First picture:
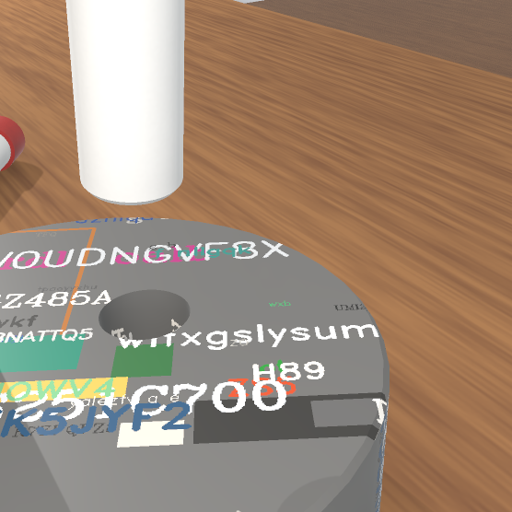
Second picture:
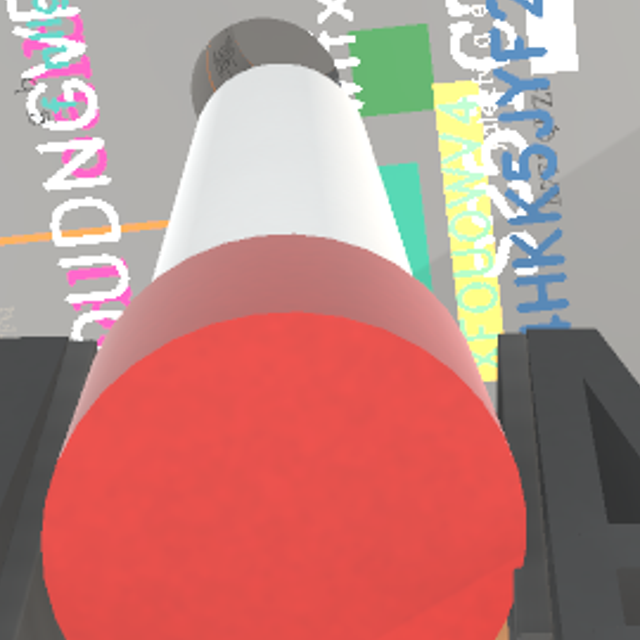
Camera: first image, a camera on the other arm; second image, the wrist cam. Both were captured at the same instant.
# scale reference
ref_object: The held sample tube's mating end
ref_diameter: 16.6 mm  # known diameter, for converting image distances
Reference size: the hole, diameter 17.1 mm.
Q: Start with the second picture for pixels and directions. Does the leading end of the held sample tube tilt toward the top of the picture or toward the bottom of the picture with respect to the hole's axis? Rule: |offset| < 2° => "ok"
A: down

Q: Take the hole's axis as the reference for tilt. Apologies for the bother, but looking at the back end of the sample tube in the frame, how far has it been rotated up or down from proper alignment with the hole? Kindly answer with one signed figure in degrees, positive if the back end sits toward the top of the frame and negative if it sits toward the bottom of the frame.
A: +5°

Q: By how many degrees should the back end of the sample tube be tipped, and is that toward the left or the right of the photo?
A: 5°, toward the left.

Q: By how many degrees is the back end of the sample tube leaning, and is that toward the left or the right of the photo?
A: 5°, toward the right.

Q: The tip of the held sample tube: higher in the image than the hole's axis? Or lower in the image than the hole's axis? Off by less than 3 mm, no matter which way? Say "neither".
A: neither

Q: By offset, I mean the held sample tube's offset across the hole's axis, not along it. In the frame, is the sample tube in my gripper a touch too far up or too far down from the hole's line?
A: up

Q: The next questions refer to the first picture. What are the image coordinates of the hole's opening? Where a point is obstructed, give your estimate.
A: (144, 313)

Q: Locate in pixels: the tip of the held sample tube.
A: (132, 181)

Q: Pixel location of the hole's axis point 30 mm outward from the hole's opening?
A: (127, 163)

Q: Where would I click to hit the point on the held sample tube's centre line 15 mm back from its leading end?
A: (129, 95)

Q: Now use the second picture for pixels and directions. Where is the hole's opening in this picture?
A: (266, 91)

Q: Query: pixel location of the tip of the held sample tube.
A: (280, 147)

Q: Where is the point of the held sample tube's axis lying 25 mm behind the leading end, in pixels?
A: (282, 202)

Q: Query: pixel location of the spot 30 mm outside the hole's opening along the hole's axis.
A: (236, 167)

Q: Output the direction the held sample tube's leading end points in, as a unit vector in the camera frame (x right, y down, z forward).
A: [-0.12, -0.22, 0.97]

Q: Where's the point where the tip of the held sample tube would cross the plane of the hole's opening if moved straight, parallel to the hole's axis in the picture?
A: (302, 78)

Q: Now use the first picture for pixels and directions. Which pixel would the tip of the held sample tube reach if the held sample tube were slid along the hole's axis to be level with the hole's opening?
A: (148, 326)

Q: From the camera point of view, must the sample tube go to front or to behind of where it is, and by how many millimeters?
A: To behind, 4.5 mm

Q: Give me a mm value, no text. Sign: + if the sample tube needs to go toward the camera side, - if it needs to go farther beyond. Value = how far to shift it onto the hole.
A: -4.5
